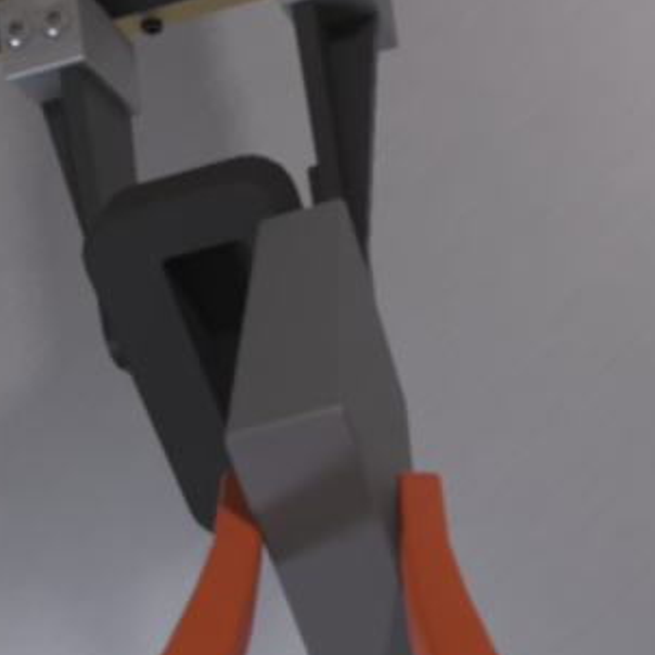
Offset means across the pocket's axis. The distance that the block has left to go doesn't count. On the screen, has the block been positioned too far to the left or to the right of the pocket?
It has been positioned too far to the right.
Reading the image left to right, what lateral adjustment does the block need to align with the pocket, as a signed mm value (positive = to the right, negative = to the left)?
-14.1 mm
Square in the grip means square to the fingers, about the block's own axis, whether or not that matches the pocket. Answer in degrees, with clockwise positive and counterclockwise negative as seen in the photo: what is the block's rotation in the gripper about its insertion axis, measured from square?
-17°
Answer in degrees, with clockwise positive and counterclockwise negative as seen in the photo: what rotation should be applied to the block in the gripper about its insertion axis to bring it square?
+17°
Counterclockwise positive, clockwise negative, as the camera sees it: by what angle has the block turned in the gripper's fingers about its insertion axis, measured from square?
17°
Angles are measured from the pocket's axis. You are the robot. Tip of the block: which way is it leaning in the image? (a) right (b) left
b
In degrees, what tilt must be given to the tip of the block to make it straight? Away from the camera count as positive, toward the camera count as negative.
-3°
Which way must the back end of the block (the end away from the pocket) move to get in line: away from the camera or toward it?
Away from the camera
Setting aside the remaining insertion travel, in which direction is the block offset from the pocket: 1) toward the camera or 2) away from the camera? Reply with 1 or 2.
1
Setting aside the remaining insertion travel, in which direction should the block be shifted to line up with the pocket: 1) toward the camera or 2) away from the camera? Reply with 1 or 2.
2
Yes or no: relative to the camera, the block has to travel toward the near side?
No
